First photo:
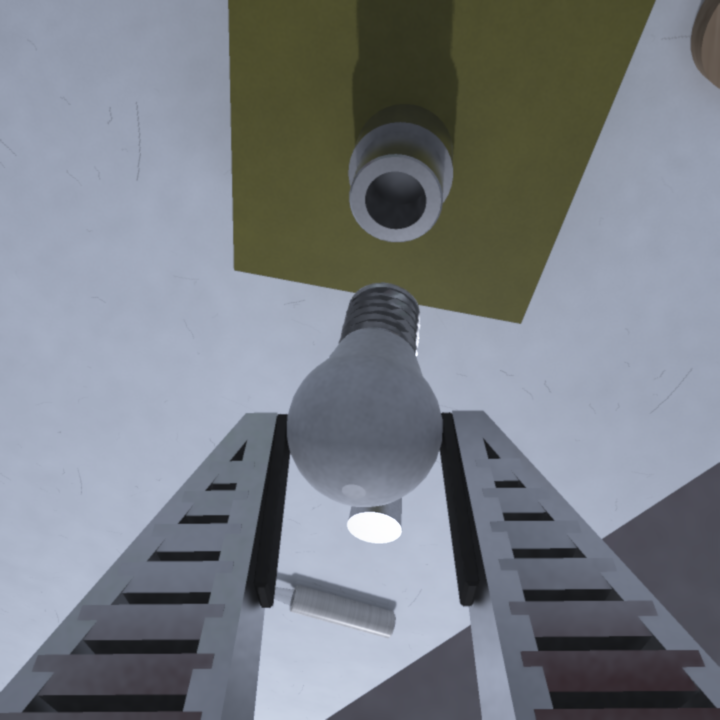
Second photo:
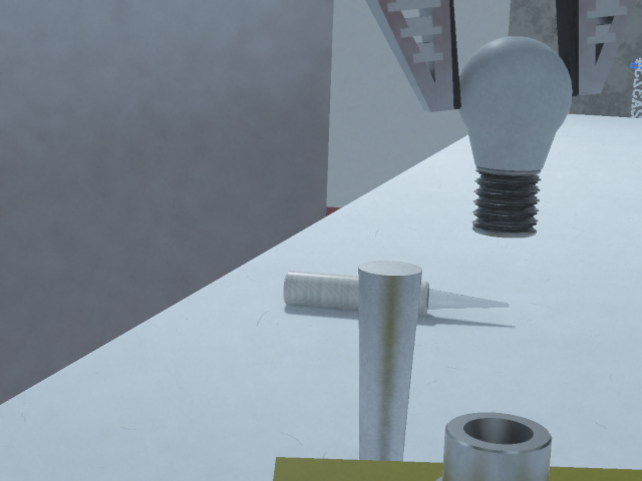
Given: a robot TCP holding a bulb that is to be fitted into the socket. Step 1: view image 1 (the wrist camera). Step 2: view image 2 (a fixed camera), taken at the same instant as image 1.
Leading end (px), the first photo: (384, 311)
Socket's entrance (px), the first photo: (395, 201)
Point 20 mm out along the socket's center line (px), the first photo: (386, 249)
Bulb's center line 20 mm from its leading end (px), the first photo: (369, 400)
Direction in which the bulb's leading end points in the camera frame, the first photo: [0.13, -0.67, 0.73]
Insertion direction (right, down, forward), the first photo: [0.13, -0.65, 0.74]
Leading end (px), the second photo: (504, 232)
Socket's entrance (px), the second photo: (498, 430)
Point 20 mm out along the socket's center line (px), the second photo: (505, 327)
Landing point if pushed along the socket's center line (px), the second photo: (490, 428)
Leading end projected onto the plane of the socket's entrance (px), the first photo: (401, 205)

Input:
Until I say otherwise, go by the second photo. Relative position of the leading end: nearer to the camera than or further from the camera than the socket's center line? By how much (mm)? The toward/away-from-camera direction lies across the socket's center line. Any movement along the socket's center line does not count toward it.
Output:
0.5 mm further

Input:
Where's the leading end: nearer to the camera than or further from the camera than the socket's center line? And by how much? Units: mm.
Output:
0.5 mm further

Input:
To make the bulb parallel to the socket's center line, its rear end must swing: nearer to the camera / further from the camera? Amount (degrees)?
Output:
1.1° nearer

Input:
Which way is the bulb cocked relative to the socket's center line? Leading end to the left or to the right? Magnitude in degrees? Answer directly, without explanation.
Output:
0.0°
